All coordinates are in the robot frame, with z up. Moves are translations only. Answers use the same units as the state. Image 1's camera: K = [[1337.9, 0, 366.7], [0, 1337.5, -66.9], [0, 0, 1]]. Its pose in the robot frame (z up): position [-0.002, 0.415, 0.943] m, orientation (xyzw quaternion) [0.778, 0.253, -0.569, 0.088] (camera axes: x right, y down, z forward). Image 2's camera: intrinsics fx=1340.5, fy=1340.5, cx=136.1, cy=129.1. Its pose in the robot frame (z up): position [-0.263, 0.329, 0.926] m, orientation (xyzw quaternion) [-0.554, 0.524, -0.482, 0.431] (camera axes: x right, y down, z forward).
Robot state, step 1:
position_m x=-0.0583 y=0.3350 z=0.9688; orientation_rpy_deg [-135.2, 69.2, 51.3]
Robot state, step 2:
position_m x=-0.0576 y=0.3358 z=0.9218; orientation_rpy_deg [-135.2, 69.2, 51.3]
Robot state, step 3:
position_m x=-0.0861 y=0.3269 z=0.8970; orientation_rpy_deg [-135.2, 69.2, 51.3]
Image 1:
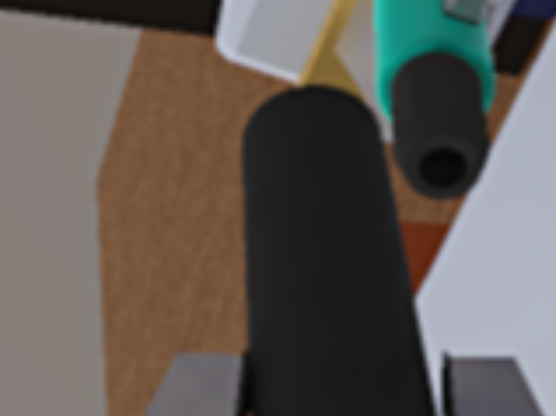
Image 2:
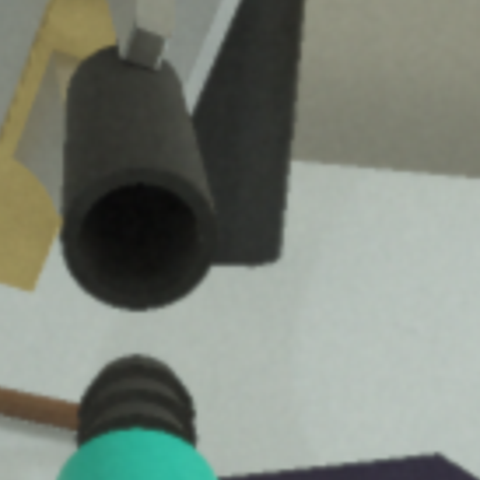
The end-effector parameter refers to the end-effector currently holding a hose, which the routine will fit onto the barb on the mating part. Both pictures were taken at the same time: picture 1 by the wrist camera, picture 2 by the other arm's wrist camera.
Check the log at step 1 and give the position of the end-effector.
x=-0.0583 y=0.3350 z=0.9688
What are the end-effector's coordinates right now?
x=-0.0861 y=0.3269 z=0.8970
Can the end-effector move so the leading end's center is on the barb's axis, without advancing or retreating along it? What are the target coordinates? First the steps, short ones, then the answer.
Now at x=-0.0861 y=0.3269 z=0.8970
Move by x=0.0040 y=-0.0011 z=-0.0165
x: -0.0861 + 0.0040 = -0.0821
y: 0.3269 - 0.0011 = 0.3258
z: 0.8970 - 0.0165 = 0.8805
Final answer: x=-0.0821 y=0.3258 z=0.8805
